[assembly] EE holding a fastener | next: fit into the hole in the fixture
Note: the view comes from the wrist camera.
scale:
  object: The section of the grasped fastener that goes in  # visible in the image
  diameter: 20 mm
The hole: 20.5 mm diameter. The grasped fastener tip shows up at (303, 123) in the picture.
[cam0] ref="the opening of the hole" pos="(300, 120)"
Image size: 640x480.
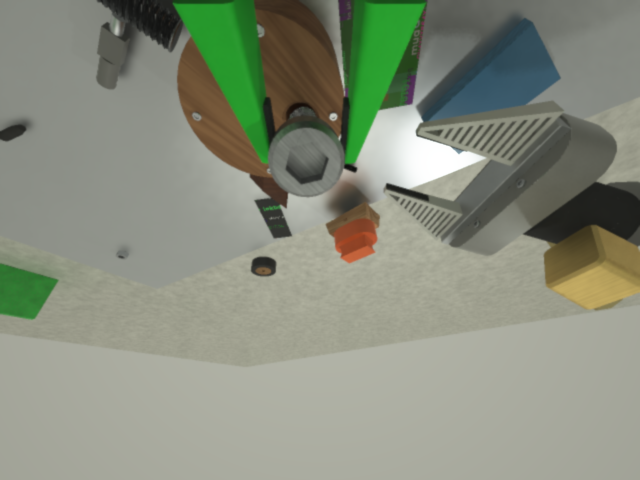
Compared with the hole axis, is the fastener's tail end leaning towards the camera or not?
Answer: Yes

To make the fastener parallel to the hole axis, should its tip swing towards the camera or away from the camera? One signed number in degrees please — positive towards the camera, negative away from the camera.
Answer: 18.8

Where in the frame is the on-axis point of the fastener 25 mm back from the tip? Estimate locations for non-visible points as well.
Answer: (304, 133)

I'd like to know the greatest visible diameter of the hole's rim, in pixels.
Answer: 31

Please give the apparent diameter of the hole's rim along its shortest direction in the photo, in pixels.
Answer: 30

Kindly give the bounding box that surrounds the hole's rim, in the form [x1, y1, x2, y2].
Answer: [285, 104, 316, 134]

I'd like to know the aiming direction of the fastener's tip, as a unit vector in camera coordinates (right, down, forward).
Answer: [-0.07, -0.59, 0.80]

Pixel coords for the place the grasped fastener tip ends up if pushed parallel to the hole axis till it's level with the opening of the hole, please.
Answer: (303, 121)

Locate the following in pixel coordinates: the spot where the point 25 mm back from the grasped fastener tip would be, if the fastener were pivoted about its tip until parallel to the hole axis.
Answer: (304, 147)
